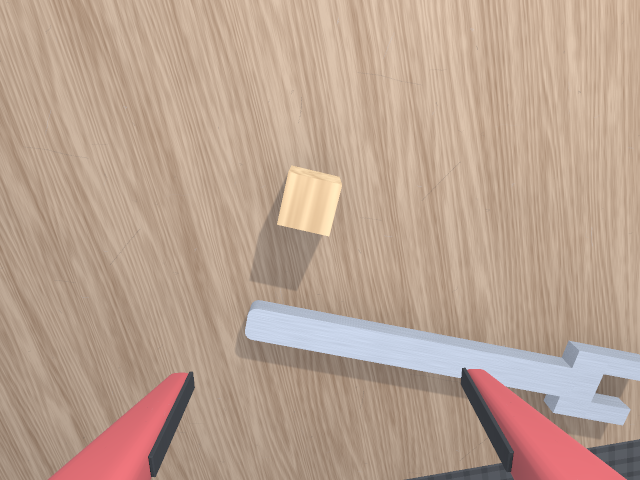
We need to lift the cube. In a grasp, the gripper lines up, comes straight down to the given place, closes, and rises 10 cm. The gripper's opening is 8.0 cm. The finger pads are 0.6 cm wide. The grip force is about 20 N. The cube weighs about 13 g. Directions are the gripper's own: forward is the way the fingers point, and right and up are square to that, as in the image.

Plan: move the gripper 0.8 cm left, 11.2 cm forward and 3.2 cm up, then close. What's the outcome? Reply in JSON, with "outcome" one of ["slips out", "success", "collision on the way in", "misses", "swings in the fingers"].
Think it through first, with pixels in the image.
Open fingertips: (230, 199) and (383, 197)
Their height above the table: 2.1 cm
Way in: clear.
The fingers overlap it by 0.7 cm from their tips.
Width at the pads: 2.9 cm
Once gripped, the pads press on it about 15° from head-on.
Weight: about 13 g
Center of mass: (309, 199), 0.2 cm horizontally from the middle of where it's gripped
The pads can hold that.
Answer: {"outcome": "success"}

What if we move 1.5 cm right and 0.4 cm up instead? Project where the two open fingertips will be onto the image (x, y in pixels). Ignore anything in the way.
(243, 367) and (512, 364)

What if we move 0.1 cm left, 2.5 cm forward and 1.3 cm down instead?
(212, 369) and (432, 366)

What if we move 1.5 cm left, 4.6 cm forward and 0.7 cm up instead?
(185, 295) and (387, 293)

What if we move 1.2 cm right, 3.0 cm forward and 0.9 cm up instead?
(248, 307) and (471, 305)

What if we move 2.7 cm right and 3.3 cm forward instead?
(291, 325) and (506, 323)

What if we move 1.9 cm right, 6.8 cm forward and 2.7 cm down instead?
(279, 343) and (450, 341)

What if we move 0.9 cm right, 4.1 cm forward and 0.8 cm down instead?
(247, 335) and (450, 333)
